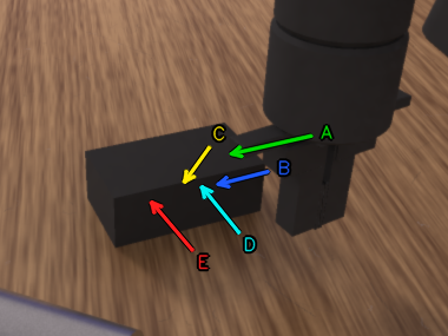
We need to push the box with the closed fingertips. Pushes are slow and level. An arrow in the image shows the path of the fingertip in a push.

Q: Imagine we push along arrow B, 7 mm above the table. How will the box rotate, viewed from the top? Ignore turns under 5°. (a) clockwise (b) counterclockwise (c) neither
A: c
